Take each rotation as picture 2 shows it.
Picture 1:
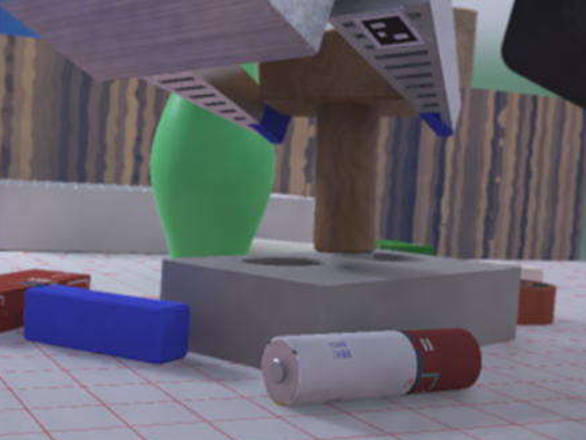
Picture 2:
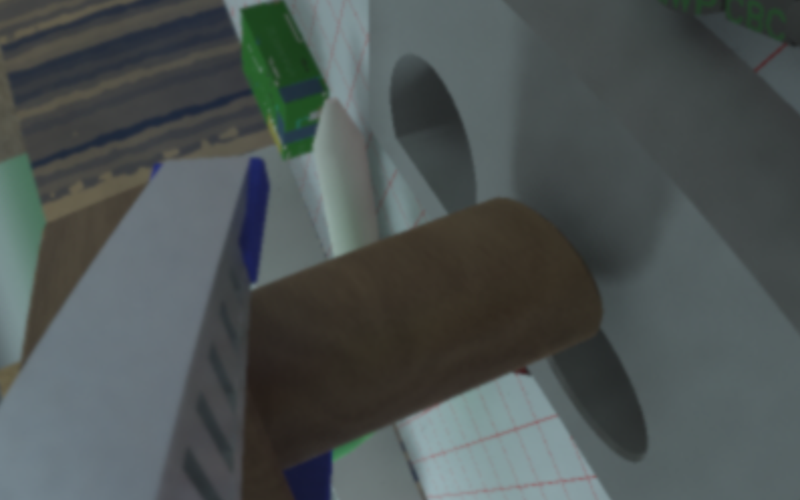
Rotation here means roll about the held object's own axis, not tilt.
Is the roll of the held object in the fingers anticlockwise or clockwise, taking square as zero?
Anticlockwise
